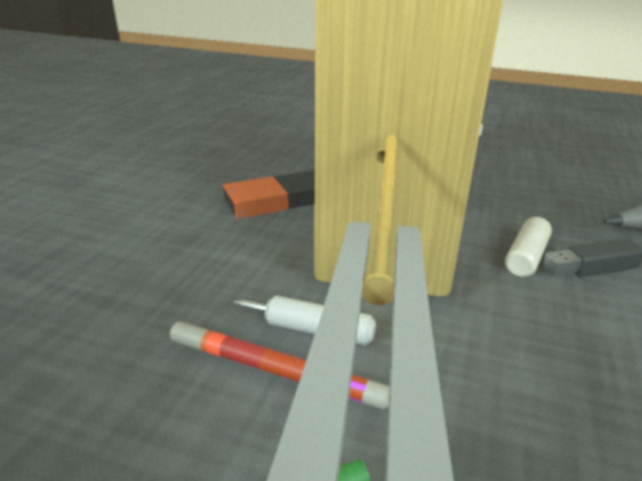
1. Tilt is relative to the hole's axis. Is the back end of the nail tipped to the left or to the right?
right
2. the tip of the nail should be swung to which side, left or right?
right
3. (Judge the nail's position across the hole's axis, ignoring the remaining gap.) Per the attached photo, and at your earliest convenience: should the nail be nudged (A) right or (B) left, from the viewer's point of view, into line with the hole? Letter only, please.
B
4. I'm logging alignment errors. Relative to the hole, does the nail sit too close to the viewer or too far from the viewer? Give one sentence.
It sits too close to the viewer.
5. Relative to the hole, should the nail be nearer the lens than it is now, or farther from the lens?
Farther
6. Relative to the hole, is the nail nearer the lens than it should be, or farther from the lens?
Nearer
